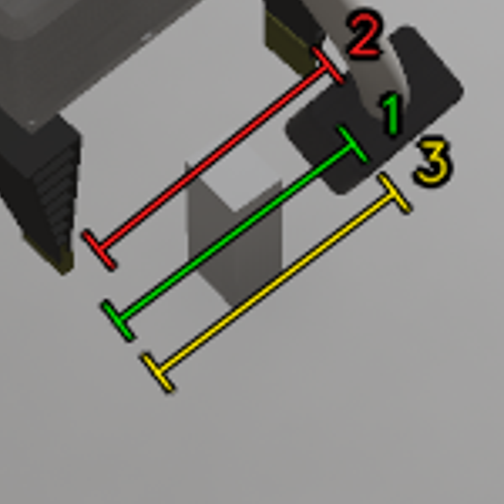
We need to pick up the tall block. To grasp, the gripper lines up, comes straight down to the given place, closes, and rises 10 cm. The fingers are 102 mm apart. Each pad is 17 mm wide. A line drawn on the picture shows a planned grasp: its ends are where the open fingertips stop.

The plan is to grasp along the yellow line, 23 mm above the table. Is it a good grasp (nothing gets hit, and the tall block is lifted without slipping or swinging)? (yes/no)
yes
